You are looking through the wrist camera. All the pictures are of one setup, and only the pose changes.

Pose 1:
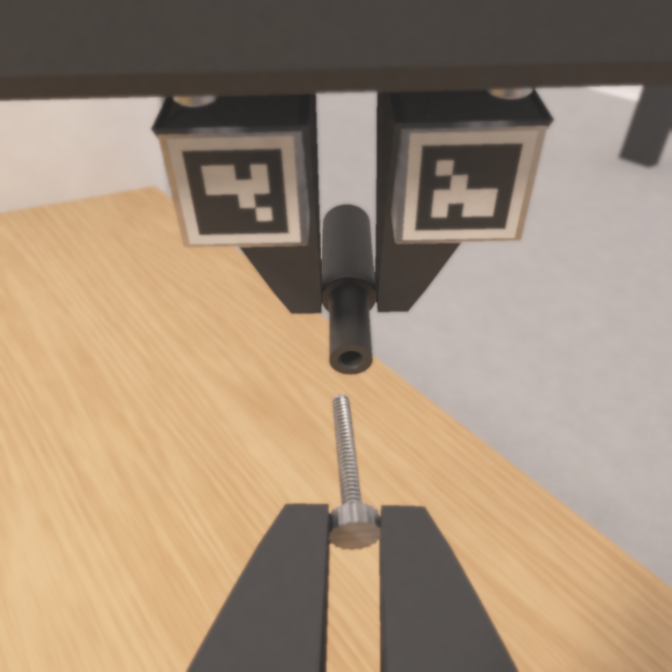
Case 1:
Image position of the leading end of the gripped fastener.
(340, 400)
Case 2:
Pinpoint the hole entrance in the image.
(350, 360)

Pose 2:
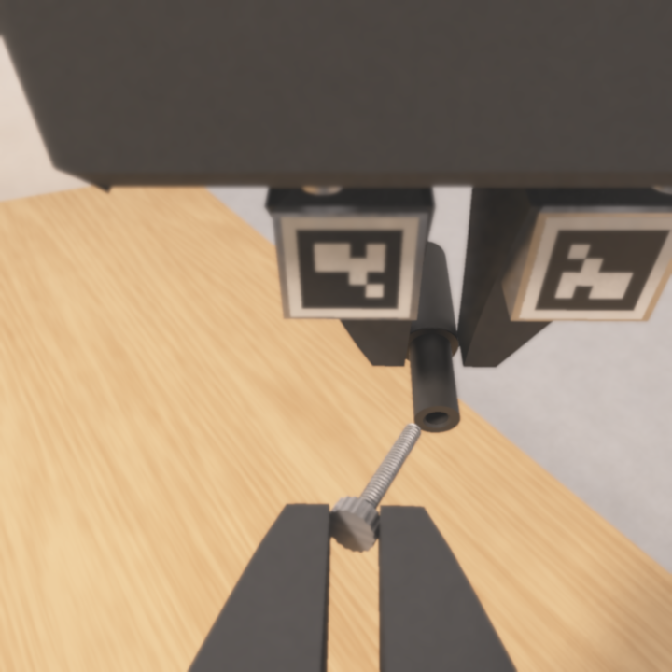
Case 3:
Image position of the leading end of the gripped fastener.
(413, 430)
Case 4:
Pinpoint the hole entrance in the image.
(437, 419)

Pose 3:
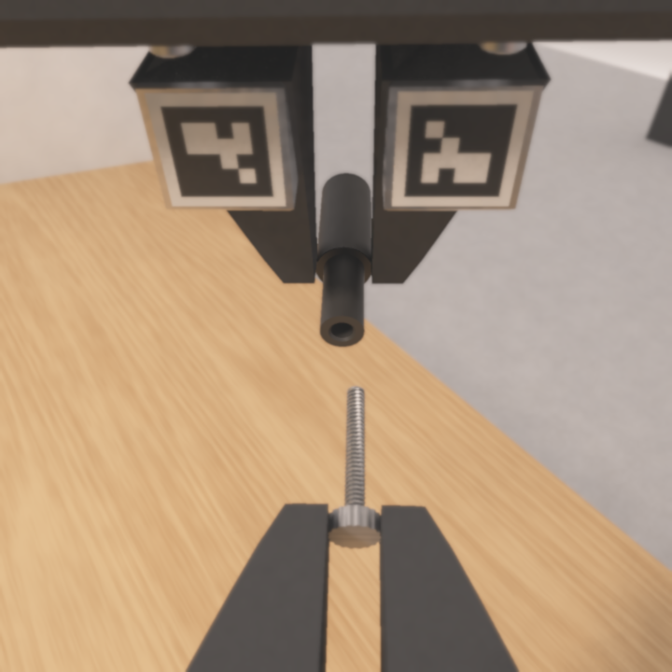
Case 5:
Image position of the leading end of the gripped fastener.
(355, 391)
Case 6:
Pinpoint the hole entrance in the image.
(342, 332)

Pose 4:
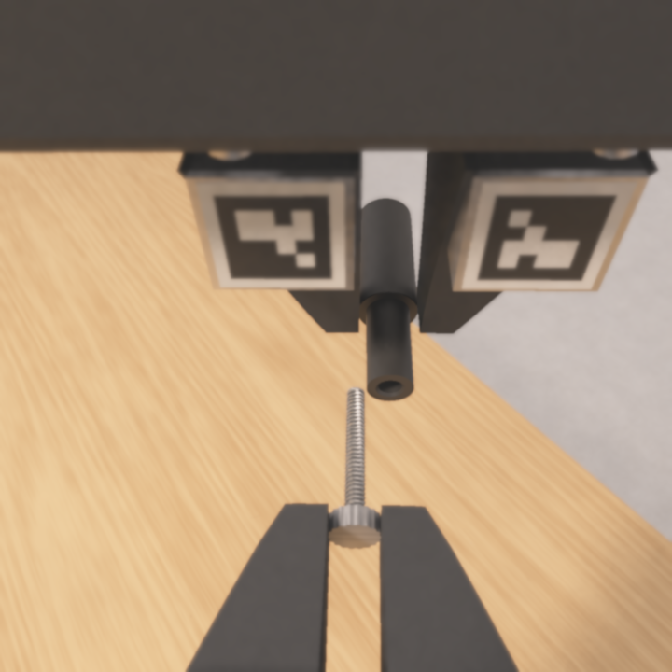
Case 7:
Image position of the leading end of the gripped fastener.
(355, 392)
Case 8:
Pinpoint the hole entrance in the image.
(390, 388)

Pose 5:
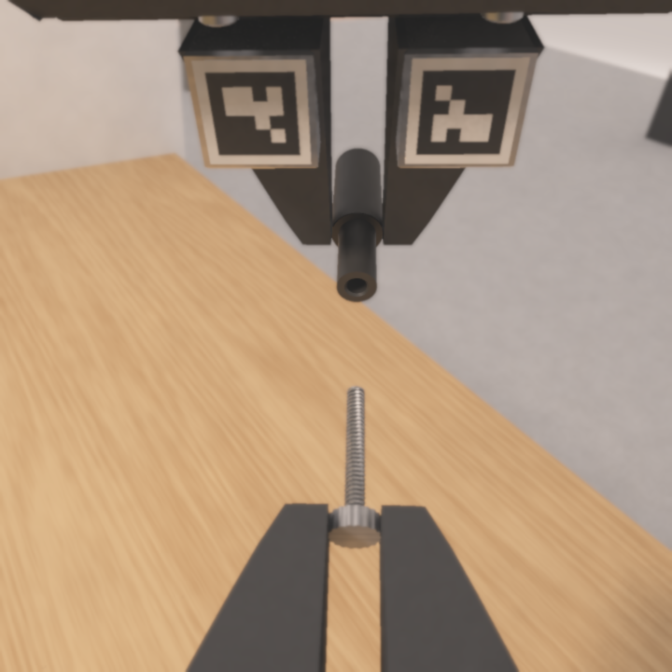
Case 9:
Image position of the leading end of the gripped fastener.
(355, 391)
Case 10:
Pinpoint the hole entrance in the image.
(356, 287)

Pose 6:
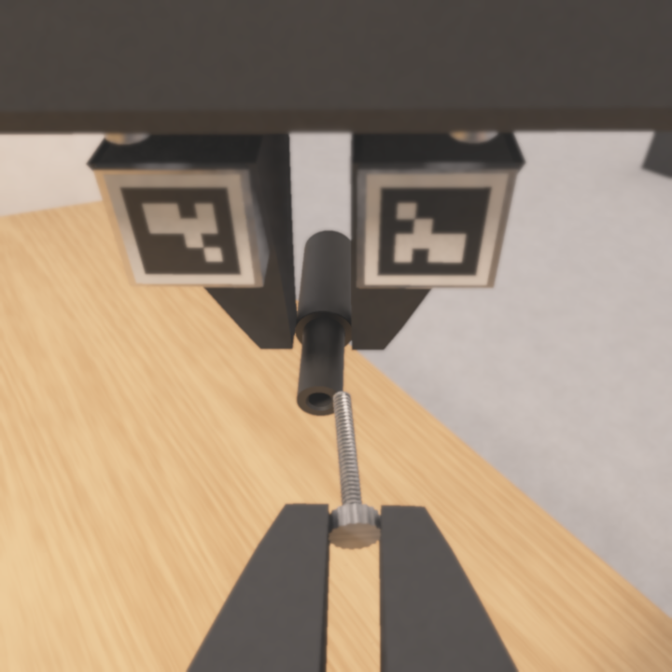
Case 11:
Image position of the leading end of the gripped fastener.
(342, 396)
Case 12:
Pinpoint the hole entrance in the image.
(319, 401)

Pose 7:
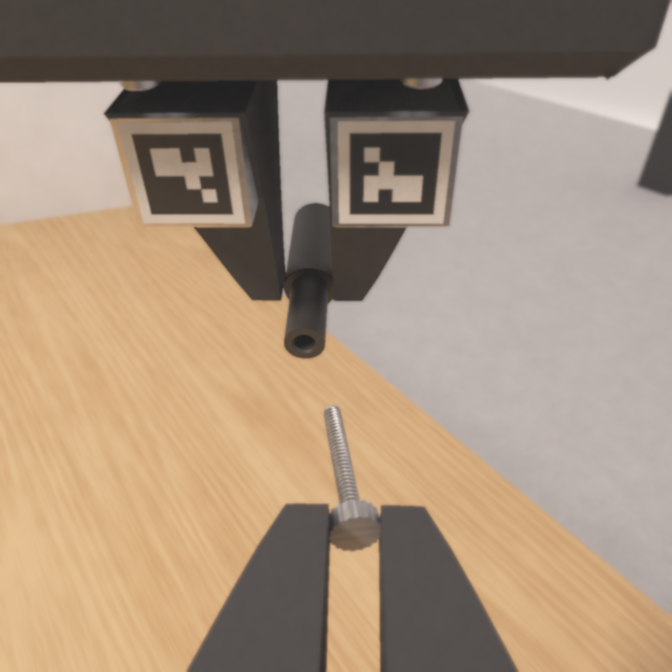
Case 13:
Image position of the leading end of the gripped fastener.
(331, 411)
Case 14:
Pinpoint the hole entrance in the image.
(304, 344)

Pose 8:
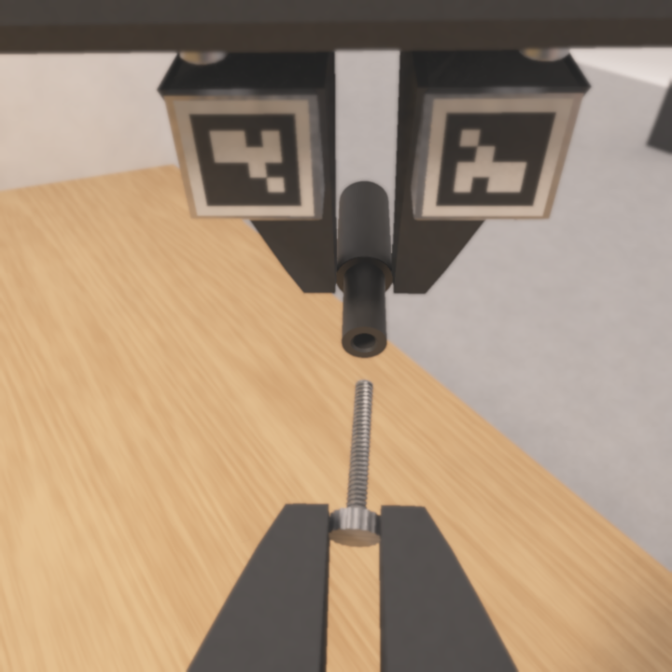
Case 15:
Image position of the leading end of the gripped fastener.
(364, 384)
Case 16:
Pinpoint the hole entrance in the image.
(364, 342)
